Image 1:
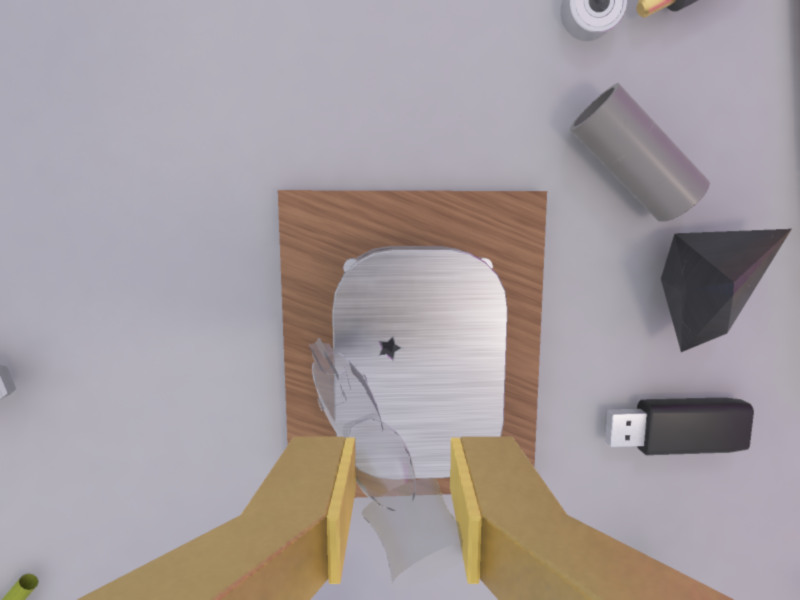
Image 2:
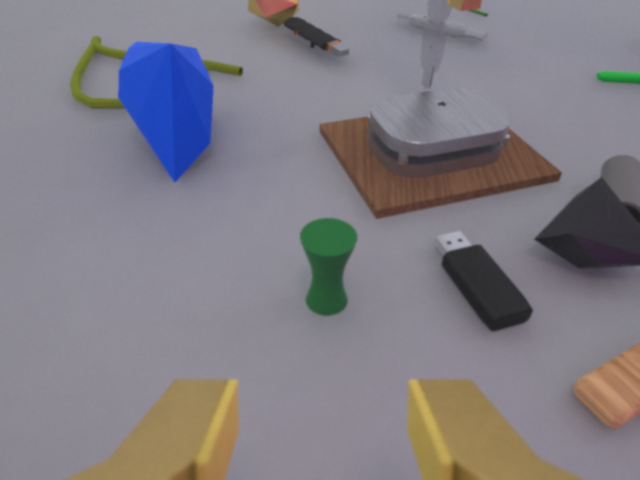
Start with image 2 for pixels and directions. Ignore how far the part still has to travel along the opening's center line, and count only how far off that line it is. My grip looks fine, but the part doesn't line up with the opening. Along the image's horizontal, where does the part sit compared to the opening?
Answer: To the left of it.

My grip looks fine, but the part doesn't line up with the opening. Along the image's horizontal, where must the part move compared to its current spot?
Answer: To the right of it.

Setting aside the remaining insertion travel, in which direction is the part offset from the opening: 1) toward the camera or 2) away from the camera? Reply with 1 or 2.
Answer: 2

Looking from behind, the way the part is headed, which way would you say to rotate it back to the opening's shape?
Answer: Clockwise.

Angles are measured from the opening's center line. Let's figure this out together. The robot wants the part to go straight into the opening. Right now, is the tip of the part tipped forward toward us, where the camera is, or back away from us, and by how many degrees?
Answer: Back away from us, 20 degrees.

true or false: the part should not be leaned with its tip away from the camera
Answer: true

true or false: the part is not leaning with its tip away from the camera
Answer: false
